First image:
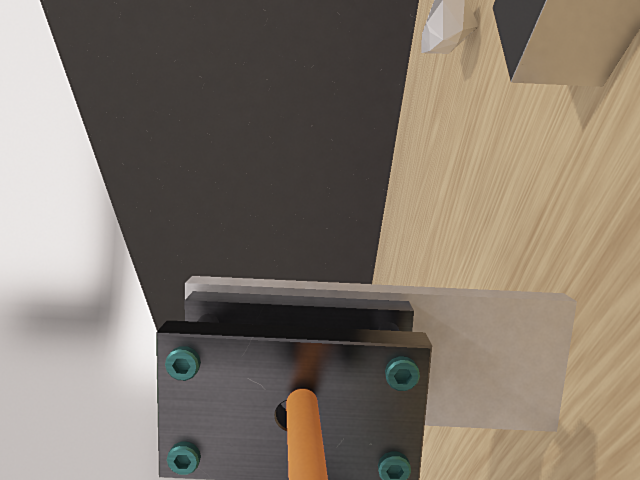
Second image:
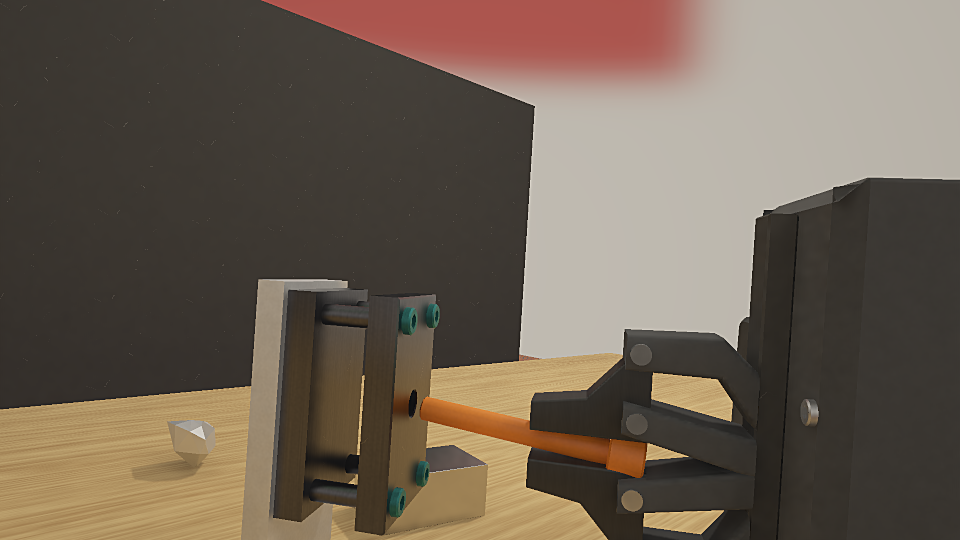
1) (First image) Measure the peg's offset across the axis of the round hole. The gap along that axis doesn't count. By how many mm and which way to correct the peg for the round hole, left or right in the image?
1.5 mm left

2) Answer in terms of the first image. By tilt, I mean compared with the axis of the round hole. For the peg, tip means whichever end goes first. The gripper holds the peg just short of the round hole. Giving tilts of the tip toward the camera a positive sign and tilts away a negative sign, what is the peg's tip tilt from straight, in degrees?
+4°

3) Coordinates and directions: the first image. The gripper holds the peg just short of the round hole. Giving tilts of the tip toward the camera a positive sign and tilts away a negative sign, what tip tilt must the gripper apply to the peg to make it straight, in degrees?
-4°

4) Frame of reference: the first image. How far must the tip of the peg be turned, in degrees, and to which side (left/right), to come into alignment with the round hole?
6 degrees, right

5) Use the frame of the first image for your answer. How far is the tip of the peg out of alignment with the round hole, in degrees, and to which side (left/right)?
6 degrees, left

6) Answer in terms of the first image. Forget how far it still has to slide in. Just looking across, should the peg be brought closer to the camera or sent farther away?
farther away

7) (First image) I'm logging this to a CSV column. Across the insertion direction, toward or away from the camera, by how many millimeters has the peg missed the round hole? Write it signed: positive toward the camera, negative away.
4.2

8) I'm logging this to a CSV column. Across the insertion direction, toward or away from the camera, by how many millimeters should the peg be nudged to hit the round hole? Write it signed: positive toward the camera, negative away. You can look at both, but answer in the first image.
-4.2
